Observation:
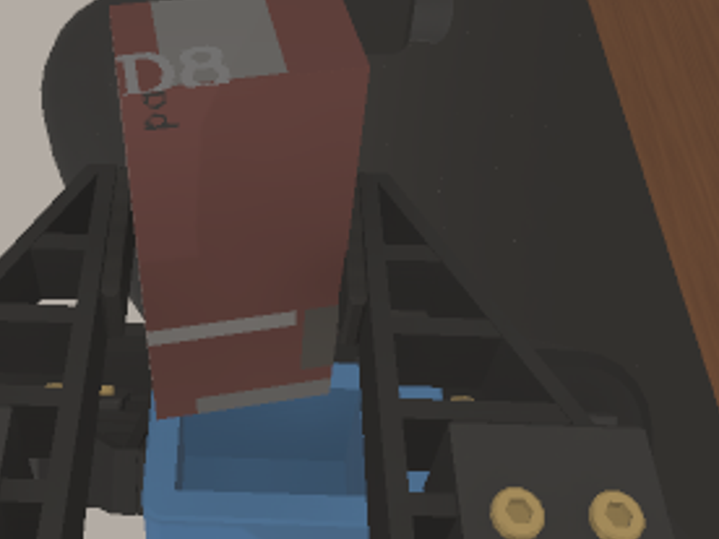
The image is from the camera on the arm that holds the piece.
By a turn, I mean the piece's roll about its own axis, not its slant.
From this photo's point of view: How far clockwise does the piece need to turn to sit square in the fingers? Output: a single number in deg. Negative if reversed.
11
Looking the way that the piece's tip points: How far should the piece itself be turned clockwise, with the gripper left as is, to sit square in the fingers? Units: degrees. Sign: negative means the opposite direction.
11
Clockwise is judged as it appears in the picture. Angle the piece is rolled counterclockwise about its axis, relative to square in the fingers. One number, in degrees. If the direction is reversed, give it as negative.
11
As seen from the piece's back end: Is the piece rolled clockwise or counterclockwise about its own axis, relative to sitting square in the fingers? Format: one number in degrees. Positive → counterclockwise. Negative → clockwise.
11
